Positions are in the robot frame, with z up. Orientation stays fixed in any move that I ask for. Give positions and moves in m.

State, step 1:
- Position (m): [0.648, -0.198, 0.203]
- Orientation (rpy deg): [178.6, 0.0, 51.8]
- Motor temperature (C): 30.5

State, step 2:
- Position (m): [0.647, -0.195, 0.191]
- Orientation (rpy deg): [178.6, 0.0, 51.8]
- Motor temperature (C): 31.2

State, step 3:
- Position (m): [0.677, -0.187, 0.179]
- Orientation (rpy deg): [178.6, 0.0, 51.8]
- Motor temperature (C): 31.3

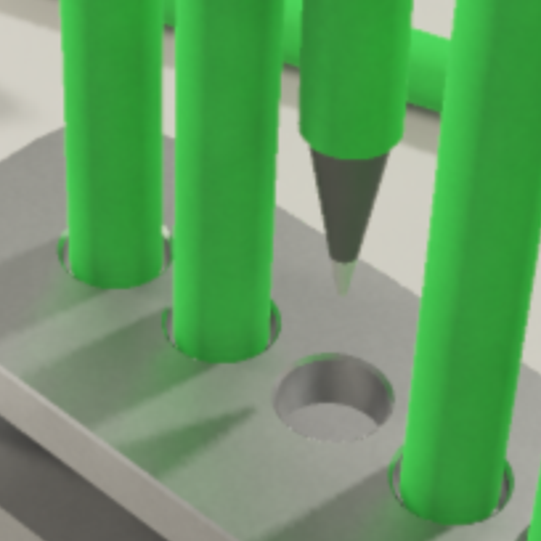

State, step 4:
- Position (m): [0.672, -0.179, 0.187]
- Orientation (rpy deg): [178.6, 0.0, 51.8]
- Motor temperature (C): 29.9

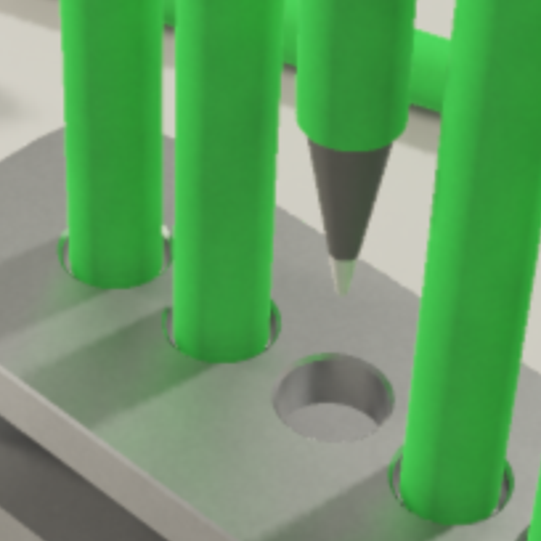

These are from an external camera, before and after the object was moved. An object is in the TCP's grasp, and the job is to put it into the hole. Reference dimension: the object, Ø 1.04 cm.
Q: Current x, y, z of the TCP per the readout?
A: [0.672, -0.179, 0.187]
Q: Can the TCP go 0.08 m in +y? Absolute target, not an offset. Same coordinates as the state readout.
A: [0.672, -0.099, 0.187]
